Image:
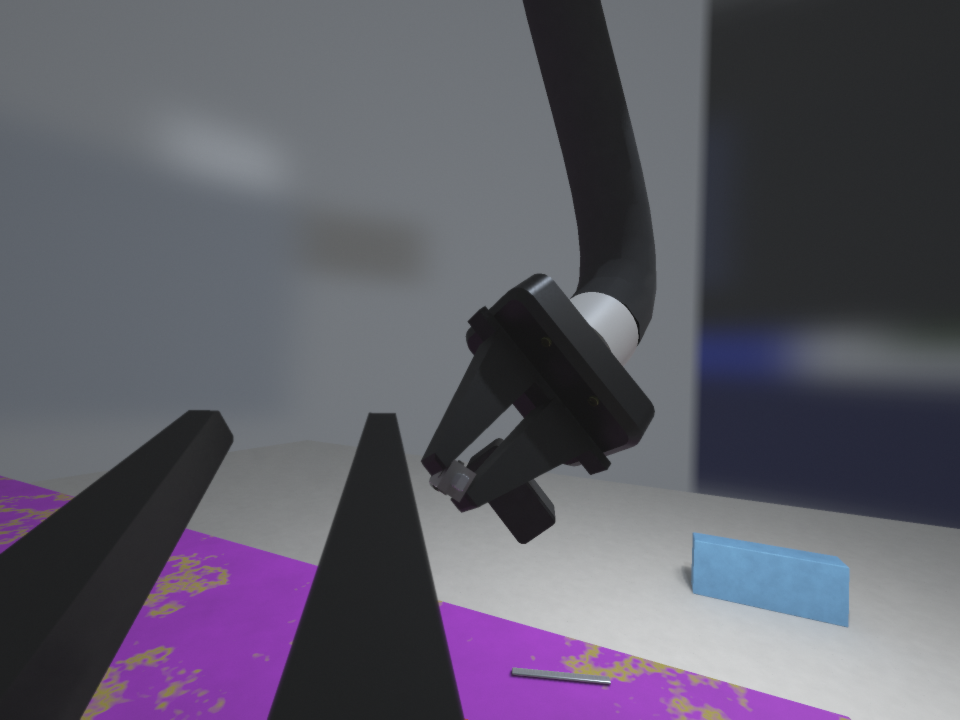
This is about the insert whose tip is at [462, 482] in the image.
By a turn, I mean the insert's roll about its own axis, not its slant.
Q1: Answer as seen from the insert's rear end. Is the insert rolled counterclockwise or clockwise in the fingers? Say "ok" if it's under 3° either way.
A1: Clockwise

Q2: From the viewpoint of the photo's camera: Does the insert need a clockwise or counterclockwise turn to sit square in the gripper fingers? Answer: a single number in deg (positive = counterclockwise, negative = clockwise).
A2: -17
